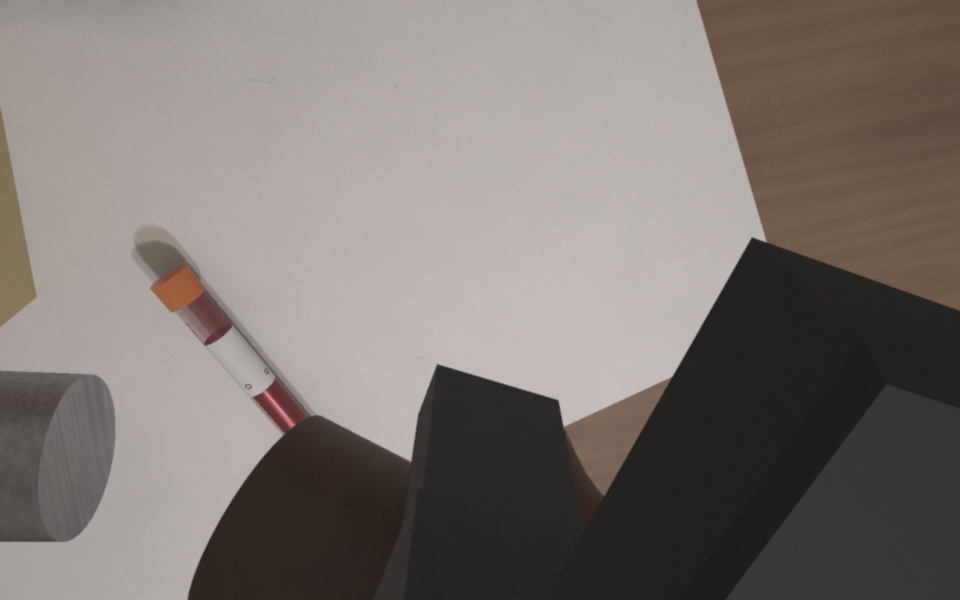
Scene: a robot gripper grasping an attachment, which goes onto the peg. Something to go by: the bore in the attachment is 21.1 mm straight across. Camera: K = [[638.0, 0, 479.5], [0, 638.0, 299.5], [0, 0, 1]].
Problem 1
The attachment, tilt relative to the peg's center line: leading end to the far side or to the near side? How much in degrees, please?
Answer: 10° to the far side
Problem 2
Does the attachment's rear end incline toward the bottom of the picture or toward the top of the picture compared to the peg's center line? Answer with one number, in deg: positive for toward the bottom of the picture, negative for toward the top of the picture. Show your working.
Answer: Leading end at (263, 514)
10 mm back along its center line: (330, 550)
If it were straight, that would be at (342, 515)
The difference has a component of 35.0 px toward the bottom of the picture
At about 8.18 px/mm, that's 35.0 / 8.18 = 4.3 mm
Its rear end leans asin(4.3 / 10) = 25° that way, so its leading end points toward the top of the picture
Answer: 25
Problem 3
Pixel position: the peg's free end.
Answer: (81, 455)
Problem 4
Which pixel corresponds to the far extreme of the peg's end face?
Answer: (112, 459)
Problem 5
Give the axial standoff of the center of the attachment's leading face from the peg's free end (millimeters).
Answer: 23.4
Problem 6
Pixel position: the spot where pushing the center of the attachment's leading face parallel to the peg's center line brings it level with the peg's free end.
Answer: (69, 512)
